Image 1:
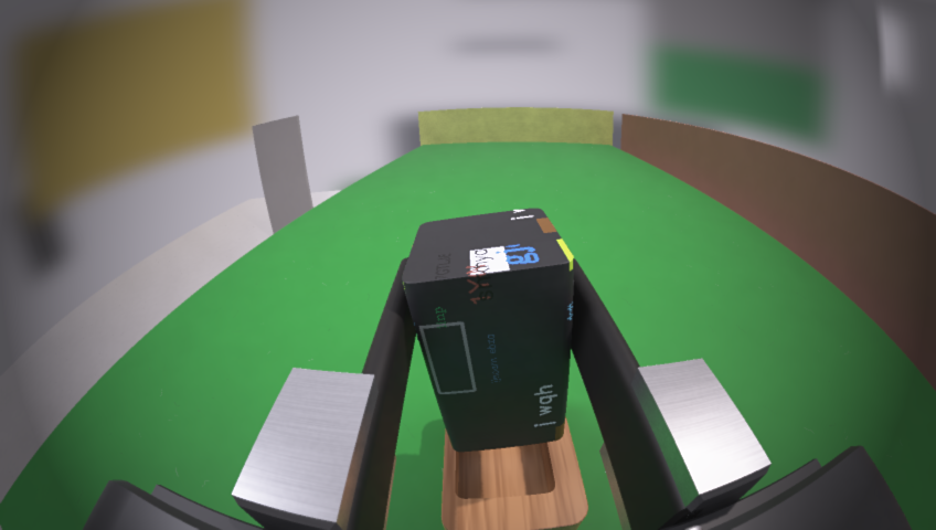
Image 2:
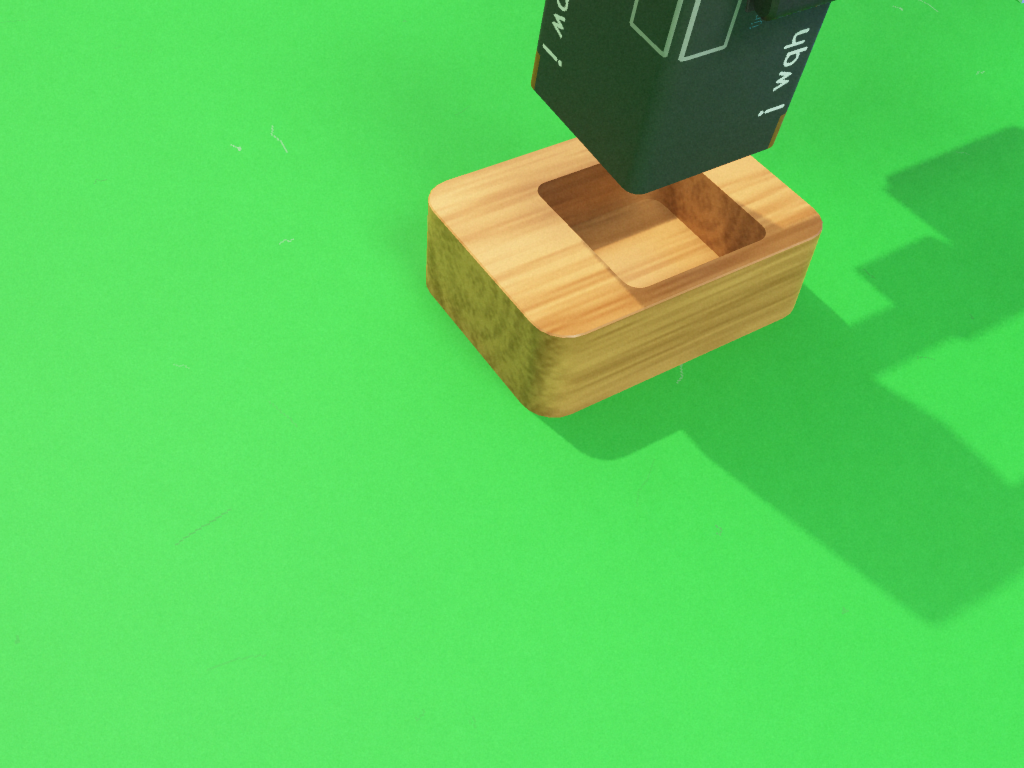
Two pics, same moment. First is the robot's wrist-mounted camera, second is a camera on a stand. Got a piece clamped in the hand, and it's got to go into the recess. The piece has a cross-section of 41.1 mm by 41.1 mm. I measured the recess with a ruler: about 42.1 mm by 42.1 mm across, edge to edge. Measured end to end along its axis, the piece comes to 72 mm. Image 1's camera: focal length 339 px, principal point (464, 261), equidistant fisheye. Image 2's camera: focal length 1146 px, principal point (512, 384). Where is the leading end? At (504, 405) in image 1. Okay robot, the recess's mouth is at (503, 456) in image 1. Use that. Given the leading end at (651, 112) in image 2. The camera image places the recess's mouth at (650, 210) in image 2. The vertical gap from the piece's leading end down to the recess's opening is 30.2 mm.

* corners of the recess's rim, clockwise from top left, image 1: (456, 422), (542, 417), (556, 491), (455, 498)
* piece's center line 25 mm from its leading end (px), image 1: (499, 361)
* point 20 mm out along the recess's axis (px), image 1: (504, 431)
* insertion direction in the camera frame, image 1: [0.05, 0.90, 0.44]
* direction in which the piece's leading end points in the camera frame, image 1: [0.14, 0.89, 0.44]
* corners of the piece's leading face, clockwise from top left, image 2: (524, 80), (669, 37), (780, 144), (631, 199)
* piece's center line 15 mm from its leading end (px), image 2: (668, 56)
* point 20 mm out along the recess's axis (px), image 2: (665, 143)
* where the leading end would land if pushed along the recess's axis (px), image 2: (630, 218)
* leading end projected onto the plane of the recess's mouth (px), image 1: (502, 445)

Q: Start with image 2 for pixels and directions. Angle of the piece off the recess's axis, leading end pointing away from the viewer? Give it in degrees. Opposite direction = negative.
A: 4

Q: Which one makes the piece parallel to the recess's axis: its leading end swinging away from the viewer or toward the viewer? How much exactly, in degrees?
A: 4° toward

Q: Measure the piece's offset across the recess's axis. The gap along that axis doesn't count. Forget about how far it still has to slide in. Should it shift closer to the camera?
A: No

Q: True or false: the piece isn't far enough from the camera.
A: True

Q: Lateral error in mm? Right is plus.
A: -4.4 mm

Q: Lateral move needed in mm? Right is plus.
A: 4.4 mm

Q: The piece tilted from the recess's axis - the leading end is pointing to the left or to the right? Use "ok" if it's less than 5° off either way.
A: ok

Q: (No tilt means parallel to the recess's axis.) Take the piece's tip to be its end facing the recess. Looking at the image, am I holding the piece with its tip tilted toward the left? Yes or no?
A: Yes

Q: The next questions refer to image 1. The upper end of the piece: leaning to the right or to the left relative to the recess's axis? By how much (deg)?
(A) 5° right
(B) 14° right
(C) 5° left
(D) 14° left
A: C

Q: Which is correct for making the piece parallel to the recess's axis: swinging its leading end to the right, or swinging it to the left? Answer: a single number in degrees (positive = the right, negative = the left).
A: -5
